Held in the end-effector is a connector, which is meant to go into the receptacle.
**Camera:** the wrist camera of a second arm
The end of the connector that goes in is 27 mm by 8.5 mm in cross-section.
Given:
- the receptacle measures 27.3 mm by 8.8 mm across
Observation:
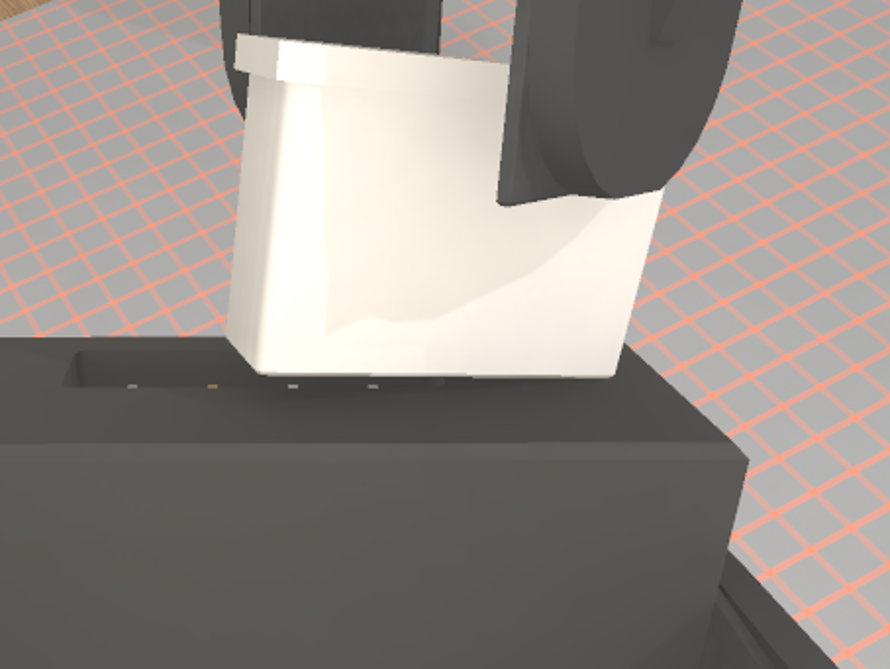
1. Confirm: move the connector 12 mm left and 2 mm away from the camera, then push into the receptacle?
Not yet. Swing the connector's tail end 6 degrees left, pivoting on its leading end. Twist it 16 degrees clockwise, as seen from its tail end. Then make that move, and push it straight in.

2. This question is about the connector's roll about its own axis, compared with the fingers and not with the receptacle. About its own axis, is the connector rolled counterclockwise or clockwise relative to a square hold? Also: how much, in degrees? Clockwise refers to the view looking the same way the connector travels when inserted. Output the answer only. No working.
Clockwise, 28 degrees

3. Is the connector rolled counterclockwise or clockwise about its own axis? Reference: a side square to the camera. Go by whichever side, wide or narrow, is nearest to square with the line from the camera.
Counterclockwise

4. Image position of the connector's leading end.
[421, 359]

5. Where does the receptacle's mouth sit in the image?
[252, 367]

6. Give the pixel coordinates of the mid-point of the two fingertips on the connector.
[456, 175]

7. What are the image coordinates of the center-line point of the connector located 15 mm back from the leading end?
[461, 132]

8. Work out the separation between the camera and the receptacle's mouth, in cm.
7.9 cm

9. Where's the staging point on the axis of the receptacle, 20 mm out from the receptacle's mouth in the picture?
[253, 69]

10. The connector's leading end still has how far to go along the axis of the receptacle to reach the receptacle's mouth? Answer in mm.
2 mm

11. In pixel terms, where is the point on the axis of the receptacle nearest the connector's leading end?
[252, 347]

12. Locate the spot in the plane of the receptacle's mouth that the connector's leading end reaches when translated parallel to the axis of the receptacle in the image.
[419, 379]

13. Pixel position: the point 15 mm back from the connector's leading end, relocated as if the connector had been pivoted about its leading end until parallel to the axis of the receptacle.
[439, 131]

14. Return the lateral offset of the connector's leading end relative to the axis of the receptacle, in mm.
12 mm
